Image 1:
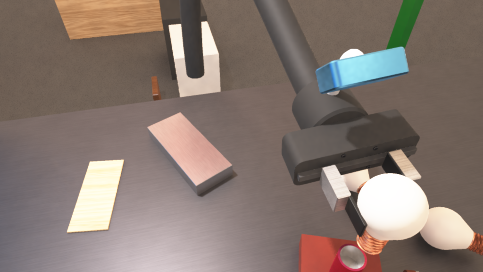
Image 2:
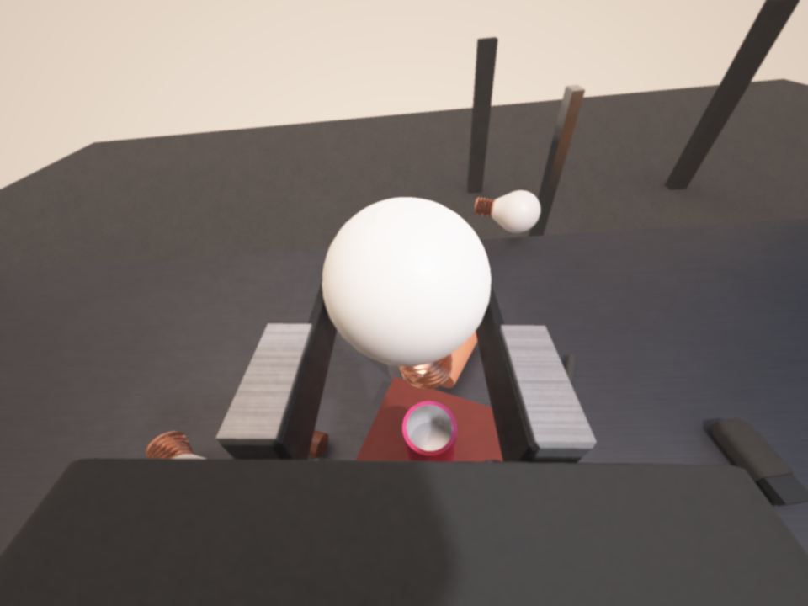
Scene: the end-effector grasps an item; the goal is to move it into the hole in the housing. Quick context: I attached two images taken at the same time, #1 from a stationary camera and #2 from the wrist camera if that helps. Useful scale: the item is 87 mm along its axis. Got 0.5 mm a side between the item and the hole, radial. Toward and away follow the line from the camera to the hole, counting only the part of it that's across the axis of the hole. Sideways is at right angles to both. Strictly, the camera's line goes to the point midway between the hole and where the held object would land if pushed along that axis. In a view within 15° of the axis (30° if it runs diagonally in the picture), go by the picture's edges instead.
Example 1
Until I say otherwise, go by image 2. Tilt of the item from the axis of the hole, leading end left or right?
Right
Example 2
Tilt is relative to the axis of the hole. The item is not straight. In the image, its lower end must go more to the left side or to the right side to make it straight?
left
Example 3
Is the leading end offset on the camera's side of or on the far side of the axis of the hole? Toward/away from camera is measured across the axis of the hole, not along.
Far side
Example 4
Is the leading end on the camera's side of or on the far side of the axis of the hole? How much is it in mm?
Far side, 10 mm
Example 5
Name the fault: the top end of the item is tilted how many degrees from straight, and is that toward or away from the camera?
3 degrees toward the camera
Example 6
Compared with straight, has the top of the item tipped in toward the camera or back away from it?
It has tipped 3 degrees in toward the camera.
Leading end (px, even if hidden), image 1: (368, 243)
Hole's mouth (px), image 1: (352, 256)
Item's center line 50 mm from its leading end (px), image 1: (387, 212)
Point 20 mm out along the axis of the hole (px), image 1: (356, 248)
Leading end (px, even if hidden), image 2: (426, 366)
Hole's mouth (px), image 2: (429, 426)
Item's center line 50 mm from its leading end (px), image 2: (410, 300)
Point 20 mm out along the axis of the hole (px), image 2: (428, 411)
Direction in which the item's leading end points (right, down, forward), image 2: [0.18, 0.64, 0.75]
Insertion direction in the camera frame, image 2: [0.08, 0.69, 0.72]
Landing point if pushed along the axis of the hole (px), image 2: (429, 410)
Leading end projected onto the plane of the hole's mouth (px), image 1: (356, 265)
